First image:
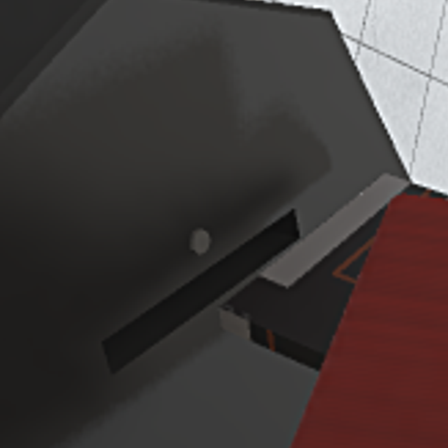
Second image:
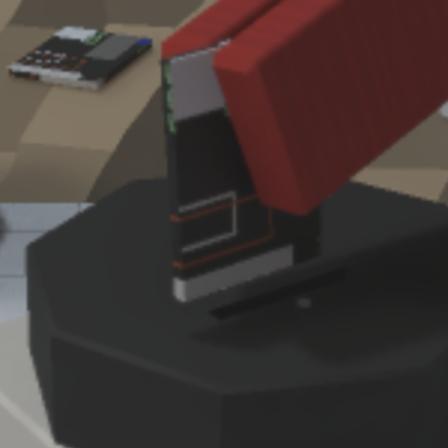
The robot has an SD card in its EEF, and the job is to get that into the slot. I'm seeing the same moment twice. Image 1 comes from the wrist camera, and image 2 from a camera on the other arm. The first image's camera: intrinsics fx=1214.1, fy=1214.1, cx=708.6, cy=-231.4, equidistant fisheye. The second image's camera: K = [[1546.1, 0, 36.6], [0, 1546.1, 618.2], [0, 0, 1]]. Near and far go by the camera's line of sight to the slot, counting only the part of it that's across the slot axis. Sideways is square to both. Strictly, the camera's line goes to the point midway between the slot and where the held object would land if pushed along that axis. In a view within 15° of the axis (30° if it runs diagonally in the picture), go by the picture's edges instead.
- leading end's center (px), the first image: (307, 245)
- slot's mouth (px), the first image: (208, 286)
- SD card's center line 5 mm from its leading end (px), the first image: (355, 263)
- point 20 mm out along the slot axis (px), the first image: (409, 343)
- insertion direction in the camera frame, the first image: [-0.94, 0.01, 0.34]
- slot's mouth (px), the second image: (284, 292)
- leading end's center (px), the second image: (249, 277)
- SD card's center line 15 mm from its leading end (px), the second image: (245, 170)
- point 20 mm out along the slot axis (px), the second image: (294, 159)
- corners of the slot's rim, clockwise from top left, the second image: (206, 311), (346, 266), (360, 274), (219, 320)
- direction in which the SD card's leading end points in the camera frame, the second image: [0.11, 0.84, 0.53]
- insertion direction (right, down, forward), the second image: [0.03, 0.77, 0.63]
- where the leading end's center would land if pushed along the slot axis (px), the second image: (247, 310)
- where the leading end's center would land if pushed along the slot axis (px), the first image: (261, 233)
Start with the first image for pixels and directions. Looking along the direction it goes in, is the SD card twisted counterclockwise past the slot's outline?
Yes.
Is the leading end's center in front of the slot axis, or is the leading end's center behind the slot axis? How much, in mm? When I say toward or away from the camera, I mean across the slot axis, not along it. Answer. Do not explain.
behind, 5.1 mm
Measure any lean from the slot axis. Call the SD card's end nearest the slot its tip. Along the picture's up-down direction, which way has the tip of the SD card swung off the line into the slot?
Upward
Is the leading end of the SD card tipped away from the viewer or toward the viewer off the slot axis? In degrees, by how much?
toward, 5°
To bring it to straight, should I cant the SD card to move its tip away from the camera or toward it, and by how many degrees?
Tip away from the camera, 5°
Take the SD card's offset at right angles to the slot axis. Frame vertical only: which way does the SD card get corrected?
Toward the bottom
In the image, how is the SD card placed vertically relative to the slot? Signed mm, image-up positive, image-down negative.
+5.7 mm
